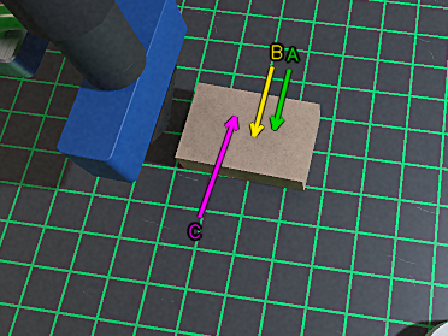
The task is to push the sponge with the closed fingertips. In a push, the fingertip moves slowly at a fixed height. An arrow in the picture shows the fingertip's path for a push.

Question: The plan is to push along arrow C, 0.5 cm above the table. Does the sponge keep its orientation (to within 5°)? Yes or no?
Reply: No
